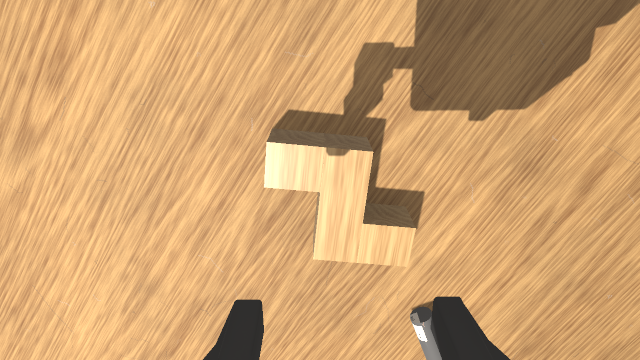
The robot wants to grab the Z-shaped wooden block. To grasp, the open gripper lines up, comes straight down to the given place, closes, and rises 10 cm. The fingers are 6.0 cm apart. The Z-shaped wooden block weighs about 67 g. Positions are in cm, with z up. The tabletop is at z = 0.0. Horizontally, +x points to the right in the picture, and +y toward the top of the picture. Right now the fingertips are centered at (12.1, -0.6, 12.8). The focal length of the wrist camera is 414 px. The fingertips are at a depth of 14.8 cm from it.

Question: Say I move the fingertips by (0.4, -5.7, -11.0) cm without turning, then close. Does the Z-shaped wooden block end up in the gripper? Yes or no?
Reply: No

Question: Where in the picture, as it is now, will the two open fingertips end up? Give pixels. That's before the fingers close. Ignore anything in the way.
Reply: (293, 276) and (385, 274)
